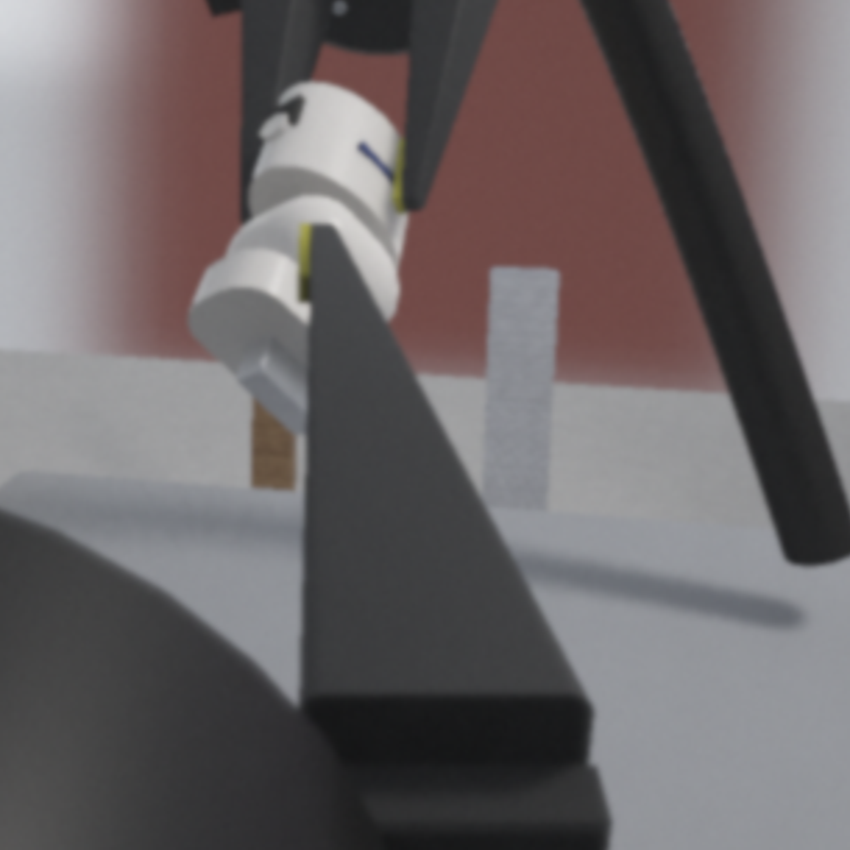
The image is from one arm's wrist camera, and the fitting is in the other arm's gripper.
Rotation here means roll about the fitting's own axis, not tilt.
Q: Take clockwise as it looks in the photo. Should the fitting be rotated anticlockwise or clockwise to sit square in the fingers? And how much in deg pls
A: clockwise, 21°
